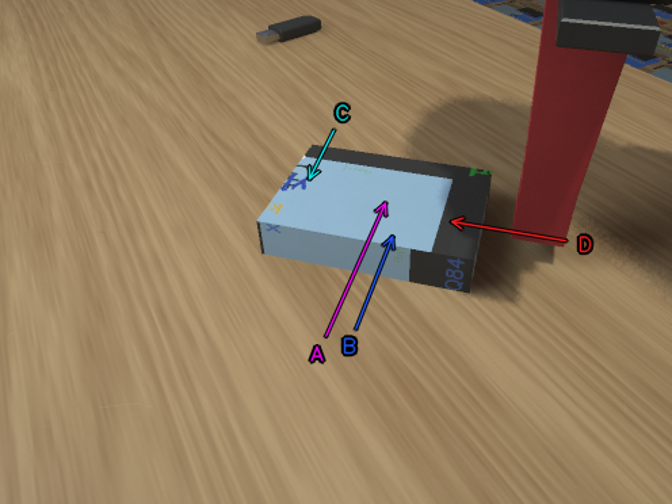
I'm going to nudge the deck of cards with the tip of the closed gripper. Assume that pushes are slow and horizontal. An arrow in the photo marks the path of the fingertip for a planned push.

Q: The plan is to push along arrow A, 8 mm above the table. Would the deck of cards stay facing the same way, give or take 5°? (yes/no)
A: yes

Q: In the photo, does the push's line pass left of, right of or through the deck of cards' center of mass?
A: Through it

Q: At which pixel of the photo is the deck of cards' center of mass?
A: [382, 210]

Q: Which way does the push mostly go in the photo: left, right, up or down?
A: up

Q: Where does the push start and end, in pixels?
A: From [325, 336] to [385, 203]
